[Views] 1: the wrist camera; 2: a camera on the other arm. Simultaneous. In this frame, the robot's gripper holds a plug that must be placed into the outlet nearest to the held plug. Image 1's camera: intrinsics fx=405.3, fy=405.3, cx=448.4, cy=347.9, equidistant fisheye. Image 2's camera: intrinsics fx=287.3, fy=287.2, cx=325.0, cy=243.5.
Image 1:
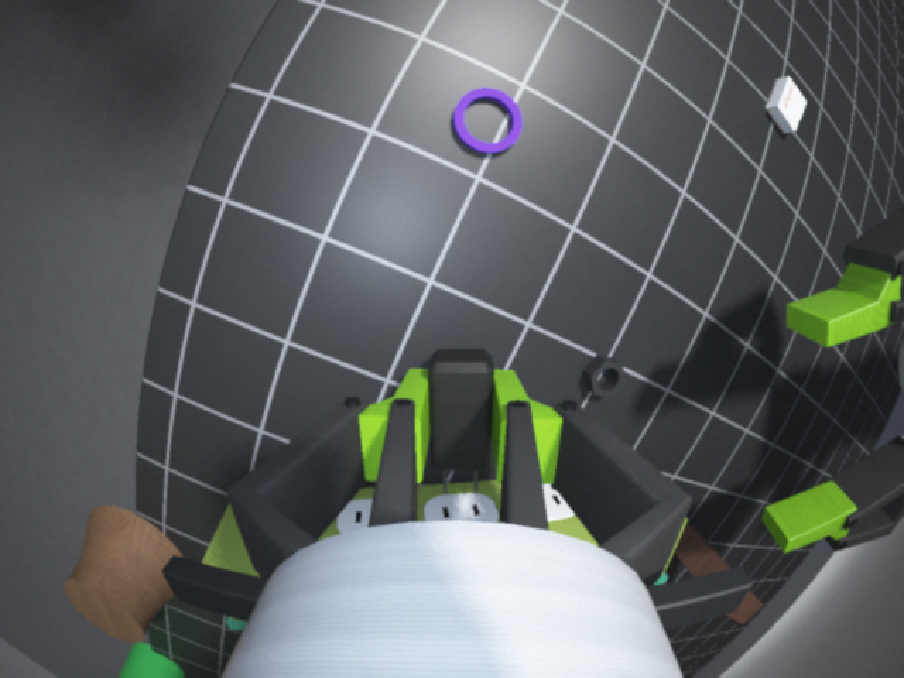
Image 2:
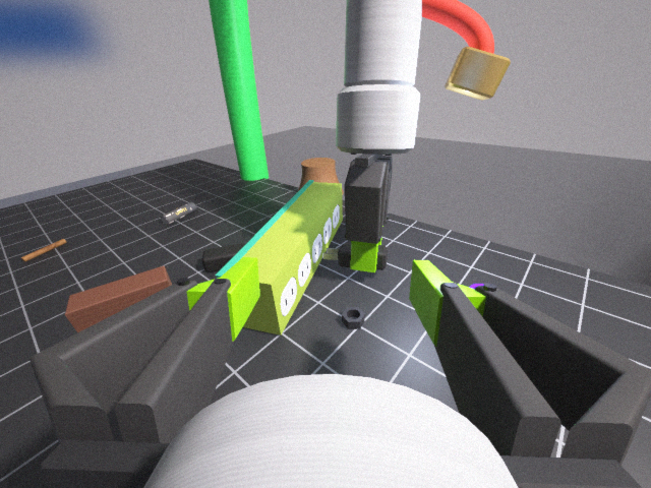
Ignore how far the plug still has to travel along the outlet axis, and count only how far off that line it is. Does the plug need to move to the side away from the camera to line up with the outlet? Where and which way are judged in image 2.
No

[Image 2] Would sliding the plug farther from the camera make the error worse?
Yes

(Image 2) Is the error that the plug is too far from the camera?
Yes

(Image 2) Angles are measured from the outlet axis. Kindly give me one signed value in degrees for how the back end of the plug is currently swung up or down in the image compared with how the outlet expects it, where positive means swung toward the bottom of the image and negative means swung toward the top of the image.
-3°

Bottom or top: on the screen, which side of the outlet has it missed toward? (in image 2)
bottom
